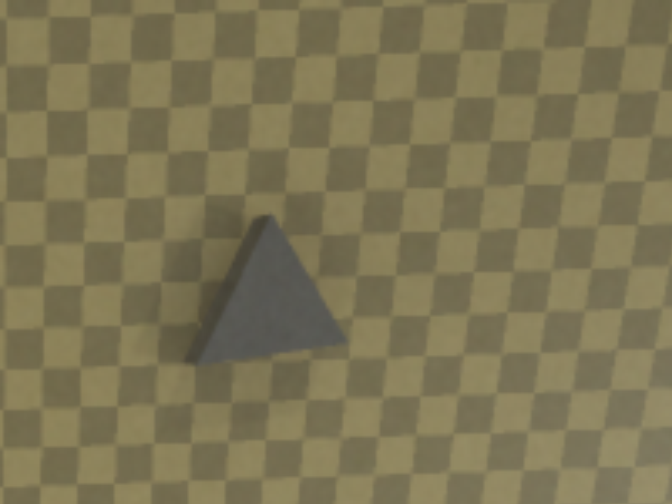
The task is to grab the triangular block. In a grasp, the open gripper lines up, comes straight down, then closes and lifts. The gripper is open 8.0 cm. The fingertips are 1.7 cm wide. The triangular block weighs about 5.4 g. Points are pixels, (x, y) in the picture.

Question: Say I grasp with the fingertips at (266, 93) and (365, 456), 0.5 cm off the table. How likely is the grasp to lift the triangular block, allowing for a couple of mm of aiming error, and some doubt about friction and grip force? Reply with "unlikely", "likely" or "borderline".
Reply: borderline
